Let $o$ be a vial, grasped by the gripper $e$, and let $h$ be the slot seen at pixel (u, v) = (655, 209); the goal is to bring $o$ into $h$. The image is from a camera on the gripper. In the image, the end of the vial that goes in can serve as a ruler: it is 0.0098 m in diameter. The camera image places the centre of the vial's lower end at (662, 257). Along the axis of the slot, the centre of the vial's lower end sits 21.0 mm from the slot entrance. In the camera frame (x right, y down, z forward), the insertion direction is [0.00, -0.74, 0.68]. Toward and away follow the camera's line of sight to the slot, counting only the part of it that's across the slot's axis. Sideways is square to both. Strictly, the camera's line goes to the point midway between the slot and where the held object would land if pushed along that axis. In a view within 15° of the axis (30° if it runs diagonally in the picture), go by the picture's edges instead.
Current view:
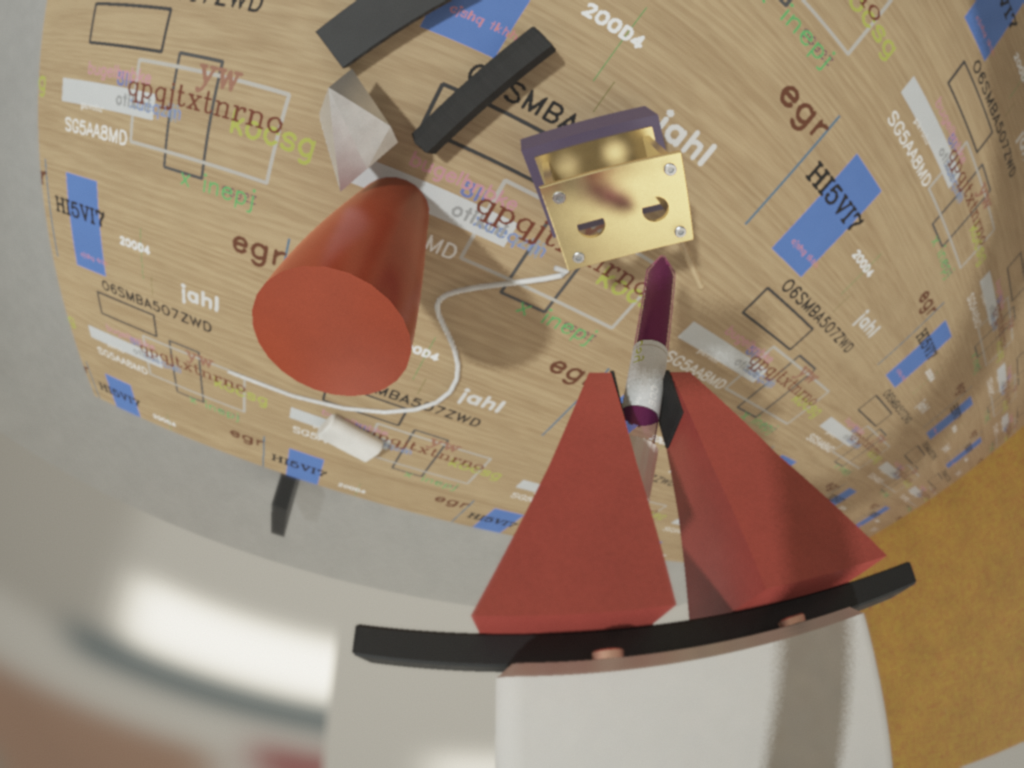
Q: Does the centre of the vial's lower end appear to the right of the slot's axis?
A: No
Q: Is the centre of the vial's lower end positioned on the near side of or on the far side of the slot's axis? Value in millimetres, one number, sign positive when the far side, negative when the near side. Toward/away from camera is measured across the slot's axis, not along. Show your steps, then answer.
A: Tip at (662, 257), slot at (655, 209)
Gap along the axis ≈ 21.0 mm
Pushed straight in, it lands at (647, 229)
Its miss has a component of 13.7 px to the far side
Scale that way ≈ 2.32 px/mm
Offset = 13.7 / 2.32 = 5.9 mm
Final answer: 5.9
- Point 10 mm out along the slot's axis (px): (663, 220)
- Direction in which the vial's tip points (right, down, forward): [0.30, -0.82, 0.49]
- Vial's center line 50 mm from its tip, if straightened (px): (712, 360)
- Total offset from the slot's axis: 9.1 mm
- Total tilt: 21°
